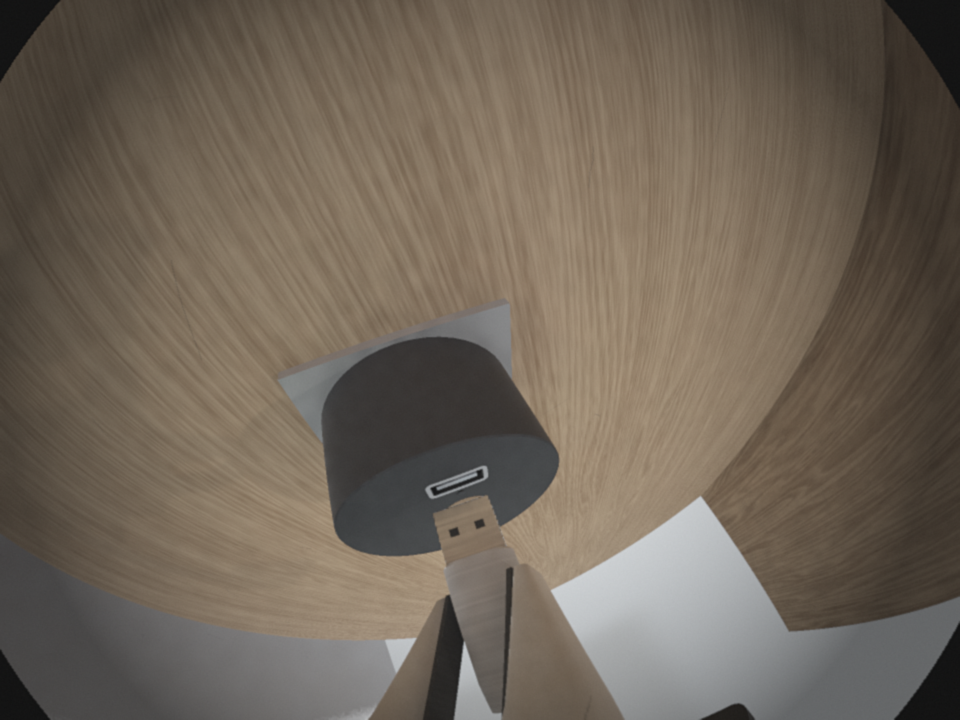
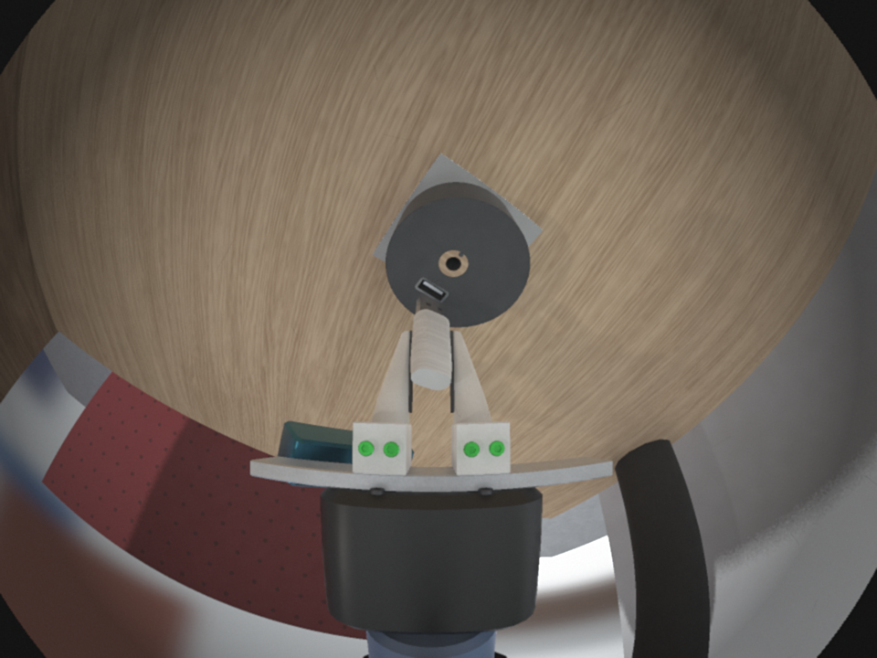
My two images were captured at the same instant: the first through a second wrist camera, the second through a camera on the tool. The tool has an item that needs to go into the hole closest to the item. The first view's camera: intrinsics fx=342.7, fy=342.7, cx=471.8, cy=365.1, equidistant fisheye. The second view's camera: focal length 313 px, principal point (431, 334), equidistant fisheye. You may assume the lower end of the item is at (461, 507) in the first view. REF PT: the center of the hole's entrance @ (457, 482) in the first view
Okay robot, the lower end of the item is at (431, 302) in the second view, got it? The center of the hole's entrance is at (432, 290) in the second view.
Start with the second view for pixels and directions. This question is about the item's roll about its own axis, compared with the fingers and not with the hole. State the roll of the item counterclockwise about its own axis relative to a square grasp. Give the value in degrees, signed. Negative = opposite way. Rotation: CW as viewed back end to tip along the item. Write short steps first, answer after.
Across its tip, its midline runs from (418, 296) to (443, 307)
Square in the fingers, that would run from (417, 302) to (445, 302)
So it's rolled about 28° clockwise
Answer: -28
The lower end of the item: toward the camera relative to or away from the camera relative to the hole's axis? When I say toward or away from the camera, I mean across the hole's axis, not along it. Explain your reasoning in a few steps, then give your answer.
The second view: tip at (431, 302), hole at (432, 290)
The first view: tip at (461, 507), hole at (457, 482)
Let g be the gap along the axis, d the offset away from the second view's camera, and s the offset to the right in the second view
s ≈ 0.3 mm
In the second view it looks 5.1 mm out along the axis: 0.5 g + 0.86 d = 5.1
In the first view it looks 5.2 mm out along the axis: 0.89 g - 0.4 d + 0.21 s = 5.2
Solving: g = 6.7 mm, d = 2.0 mm
Answer: Away
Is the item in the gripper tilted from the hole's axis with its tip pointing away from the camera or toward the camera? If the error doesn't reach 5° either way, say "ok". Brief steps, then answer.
Tip at (431, 302)
30 mm back along its center line: (431, 353)
If it were straight, that would be at (427, 349)
The difference has a component of 4.0 px away from the camera
At about 2.17 px/mm, that's 4.0 / 2.17 = 1.8 mm
Its back end leans asin(1.8 / 30) = 3° that way, so its tip points toward the camera
Answer: ok
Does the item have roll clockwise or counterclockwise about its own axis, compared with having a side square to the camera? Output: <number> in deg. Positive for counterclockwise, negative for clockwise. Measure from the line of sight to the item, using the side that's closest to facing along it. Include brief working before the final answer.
Across its tip, its midline runs from (418, 296) to (443, 307)
Square to the camera, that would run from (417, 302) to (445, 302)
So it's rolled about 28° clockwise
Answer: -28
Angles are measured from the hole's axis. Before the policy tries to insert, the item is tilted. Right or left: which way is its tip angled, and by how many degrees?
Left, 3 degrees
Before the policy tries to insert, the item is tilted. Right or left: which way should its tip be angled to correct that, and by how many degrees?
Right, 3 degrees
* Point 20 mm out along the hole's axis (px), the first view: (491, 563)
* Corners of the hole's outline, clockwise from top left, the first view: (429, 487), (482, 467), (484, 477), (433, 496)
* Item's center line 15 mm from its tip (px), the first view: (483, 573)
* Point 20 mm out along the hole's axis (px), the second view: (429, 316)
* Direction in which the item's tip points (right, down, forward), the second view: [0.00, -0.67, 0.74]
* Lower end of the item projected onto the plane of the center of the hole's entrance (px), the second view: (432, 294)
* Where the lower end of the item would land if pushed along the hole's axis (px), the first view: (451, 481)
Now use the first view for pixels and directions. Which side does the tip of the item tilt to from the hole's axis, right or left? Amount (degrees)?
4° right
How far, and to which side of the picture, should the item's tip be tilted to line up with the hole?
4° to the left
